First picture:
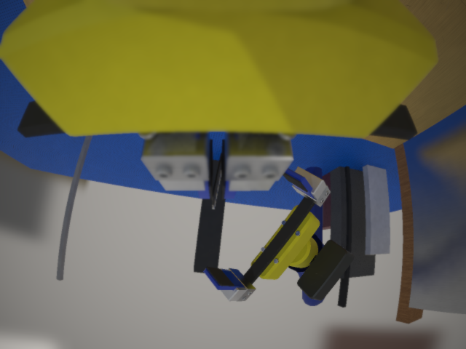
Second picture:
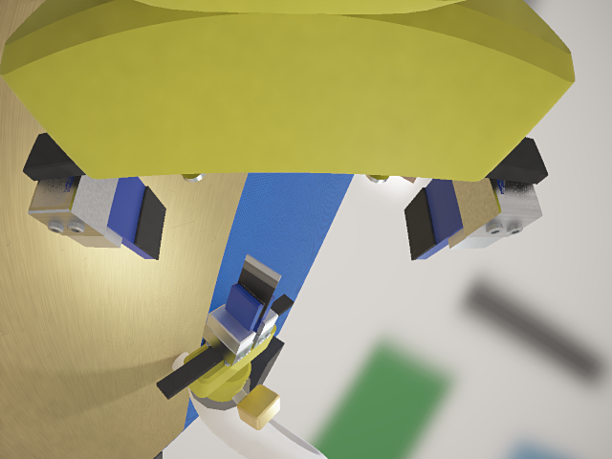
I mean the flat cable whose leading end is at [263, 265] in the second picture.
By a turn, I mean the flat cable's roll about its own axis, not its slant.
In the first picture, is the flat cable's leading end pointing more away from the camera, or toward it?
away
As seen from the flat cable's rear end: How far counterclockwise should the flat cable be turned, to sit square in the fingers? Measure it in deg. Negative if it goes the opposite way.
+11
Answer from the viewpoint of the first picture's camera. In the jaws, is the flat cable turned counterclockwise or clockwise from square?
clockwise
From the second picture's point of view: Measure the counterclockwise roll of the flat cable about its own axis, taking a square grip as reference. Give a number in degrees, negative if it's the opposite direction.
+11
